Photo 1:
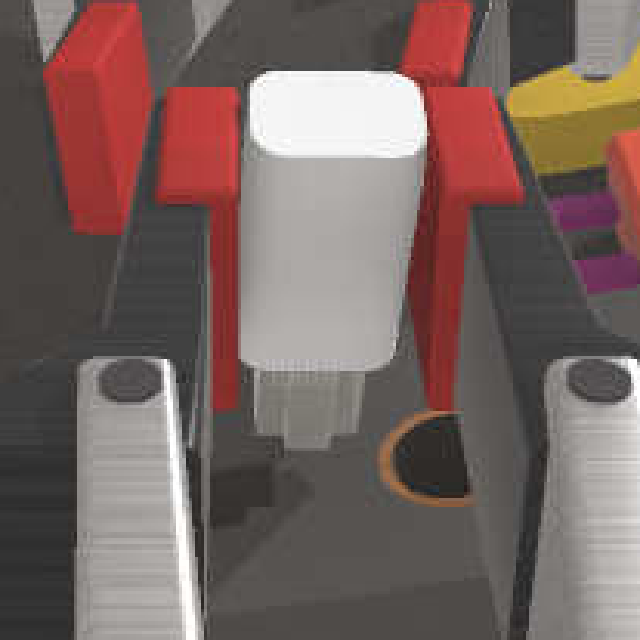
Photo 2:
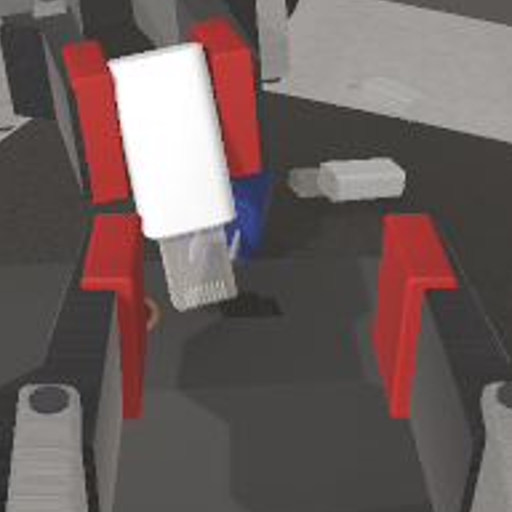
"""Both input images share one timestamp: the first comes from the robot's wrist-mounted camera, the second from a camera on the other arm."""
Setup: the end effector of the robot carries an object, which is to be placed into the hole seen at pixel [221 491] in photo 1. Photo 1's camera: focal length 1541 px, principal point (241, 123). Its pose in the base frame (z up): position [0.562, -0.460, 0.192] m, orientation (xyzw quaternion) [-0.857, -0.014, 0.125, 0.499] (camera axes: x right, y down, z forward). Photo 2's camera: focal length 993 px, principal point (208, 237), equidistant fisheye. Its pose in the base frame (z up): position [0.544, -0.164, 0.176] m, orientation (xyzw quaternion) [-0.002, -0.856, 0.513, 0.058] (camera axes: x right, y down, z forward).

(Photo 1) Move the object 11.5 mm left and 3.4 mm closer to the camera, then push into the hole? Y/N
No. Tilt the object's tail end 11 degrees left and 17 degrees farther from the camera, pivoting on its bottom. Then make that move, and push it straight in.

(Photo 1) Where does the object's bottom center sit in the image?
(303, 411)

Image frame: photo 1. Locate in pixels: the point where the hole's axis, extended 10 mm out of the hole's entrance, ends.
(202, 424)

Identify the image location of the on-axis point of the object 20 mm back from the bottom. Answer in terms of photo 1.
(316, 299)

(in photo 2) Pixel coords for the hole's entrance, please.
(249, 307)

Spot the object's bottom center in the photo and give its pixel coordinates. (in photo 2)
(204, 299)

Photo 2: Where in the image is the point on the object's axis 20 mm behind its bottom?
(183, 198)

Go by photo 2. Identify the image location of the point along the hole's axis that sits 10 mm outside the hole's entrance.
(255, 263)

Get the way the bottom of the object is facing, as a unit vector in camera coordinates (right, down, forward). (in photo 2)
[0.19, 0.94, 0.27]

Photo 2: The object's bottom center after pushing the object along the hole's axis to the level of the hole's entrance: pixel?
(201, 323)

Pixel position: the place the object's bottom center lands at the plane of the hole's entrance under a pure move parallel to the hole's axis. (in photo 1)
(312, 446)

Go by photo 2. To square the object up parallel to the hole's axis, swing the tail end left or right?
right

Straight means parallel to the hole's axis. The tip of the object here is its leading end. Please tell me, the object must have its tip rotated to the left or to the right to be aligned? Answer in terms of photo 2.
To the left.
